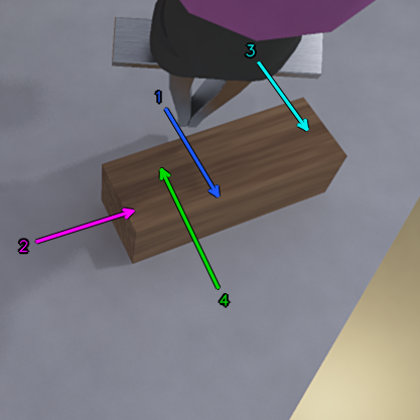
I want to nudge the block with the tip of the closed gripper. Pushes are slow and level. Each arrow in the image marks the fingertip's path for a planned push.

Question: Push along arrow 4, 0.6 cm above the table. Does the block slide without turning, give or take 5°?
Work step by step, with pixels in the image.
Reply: The push goes from (218, 287) to (161, 169).
In the image, it goes mostly up.
The center of mass is at (219, 178). Projected to the push's height, it's at (215, 191).
The push's line passes left of the center of mass.
Pushing up, left of the center of mass, turns it clockwise.
Answer: No.
